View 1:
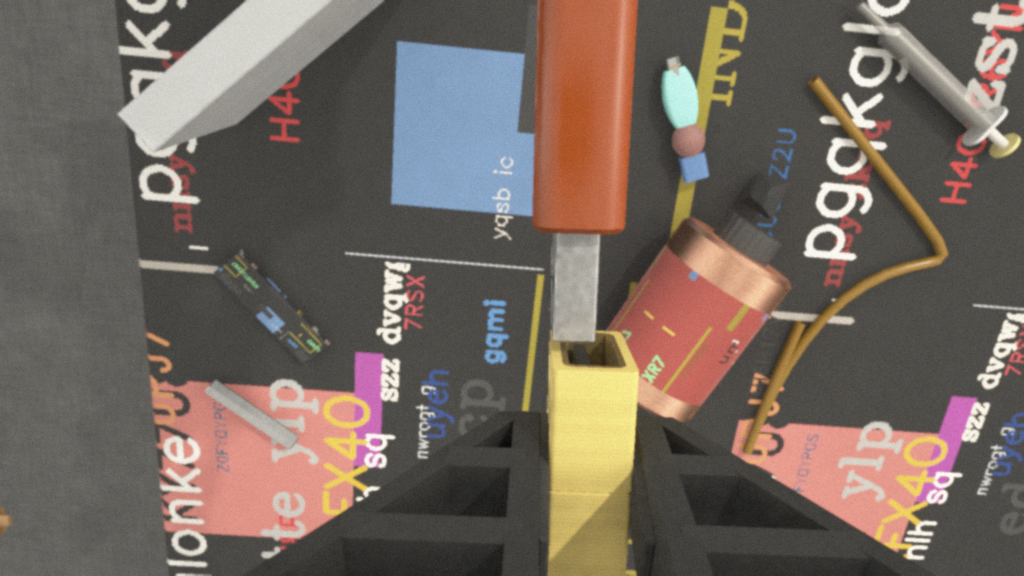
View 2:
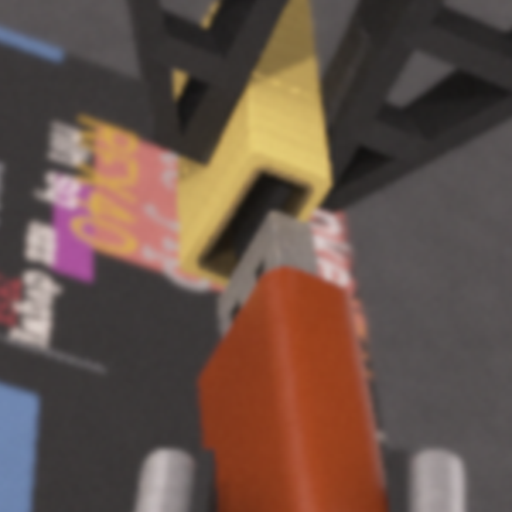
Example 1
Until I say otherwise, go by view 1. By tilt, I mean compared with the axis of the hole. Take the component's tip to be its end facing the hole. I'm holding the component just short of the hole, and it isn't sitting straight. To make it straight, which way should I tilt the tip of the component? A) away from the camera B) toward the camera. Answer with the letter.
B
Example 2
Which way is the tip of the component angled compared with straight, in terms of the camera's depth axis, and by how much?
Away from the camera, 2.9°
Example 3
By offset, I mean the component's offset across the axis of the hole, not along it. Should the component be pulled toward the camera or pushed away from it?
pulled
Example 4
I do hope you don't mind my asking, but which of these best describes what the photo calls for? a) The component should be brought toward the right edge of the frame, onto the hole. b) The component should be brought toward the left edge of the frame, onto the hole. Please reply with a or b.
a
